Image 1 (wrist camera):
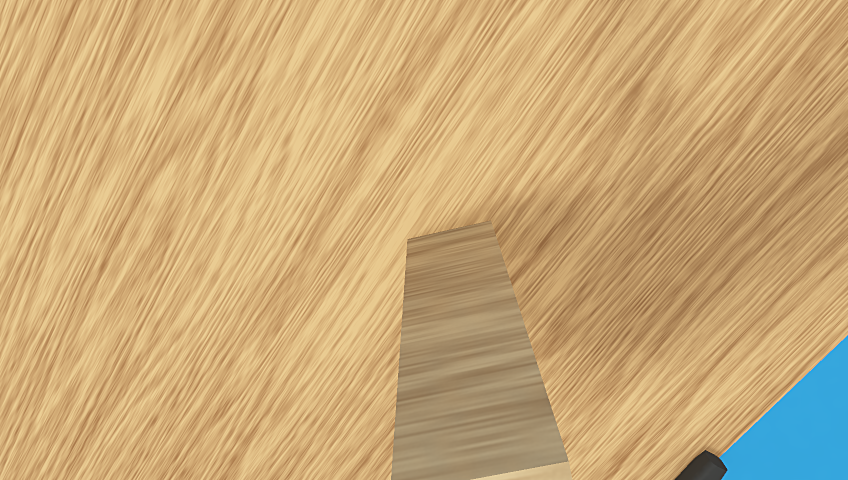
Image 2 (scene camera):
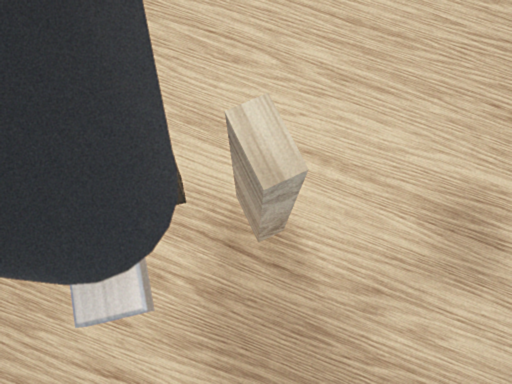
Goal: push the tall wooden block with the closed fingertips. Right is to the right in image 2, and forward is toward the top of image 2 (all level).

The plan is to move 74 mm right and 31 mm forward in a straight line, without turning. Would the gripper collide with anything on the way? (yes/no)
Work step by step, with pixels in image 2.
Path of the gripper's tip: [179, 192] to [346, 126]
Height above the table: 86 mm to 86 mm
After 22 mm, a finger hits the tall wooden block at [228, 117].
Answer: yes
